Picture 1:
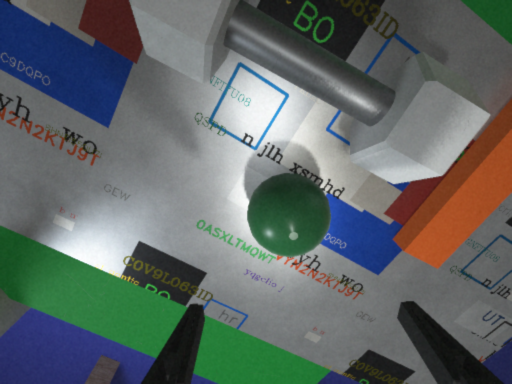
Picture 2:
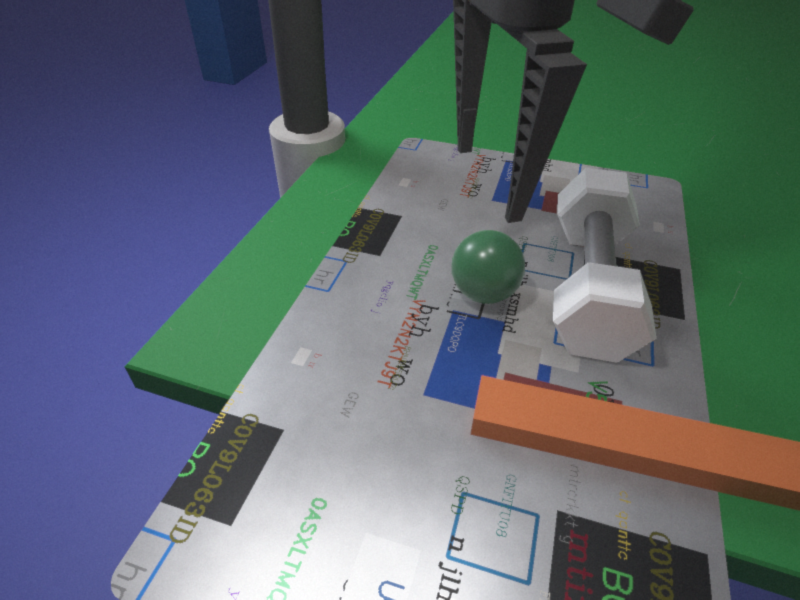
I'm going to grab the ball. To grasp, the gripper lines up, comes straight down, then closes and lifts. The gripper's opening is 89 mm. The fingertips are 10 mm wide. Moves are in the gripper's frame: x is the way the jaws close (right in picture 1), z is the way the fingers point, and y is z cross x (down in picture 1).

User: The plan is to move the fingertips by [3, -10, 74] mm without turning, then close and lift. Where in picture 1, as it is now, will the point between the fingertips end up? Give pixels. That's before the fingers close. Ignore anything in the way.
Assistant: [288, 216]

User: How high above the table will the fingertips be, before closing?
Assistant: 34 mm

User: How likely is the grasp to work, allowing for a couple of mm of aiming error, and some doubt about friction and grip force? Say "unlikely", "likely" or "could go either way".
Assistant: likely
